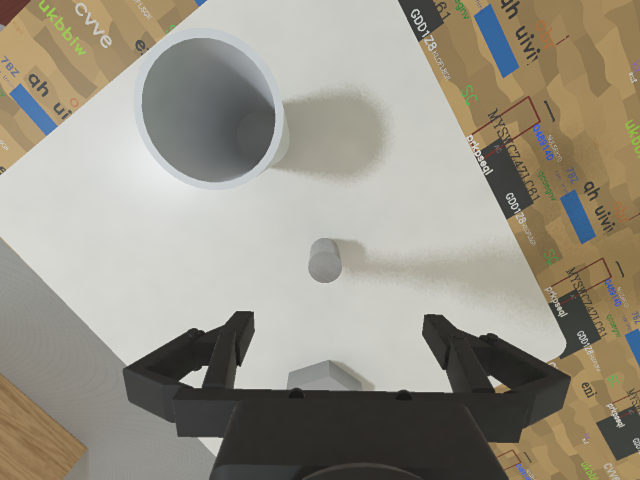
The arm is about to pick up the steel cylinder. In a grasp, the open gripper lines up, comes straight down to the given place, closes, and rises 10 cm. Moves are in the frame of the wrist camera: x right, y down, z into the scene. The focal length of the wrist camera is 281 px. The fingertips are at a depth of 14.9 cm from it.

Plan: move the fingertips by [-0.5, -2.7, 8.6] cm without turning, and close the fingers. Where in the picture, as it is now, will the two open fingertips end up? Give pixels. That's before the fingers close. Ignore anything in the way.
[272, 259] and [379, 261]

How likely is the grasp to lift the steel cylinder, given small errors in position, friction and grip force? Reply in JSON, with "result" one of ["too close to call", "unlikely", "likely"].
{"result": "likely"}

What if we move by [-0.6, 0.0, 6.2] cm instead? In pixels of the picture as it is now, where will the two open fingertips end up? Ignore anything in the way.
[266, 297] and [385, 299]

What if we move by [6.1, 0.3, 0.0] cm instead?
[369, 327] and [537, 330]
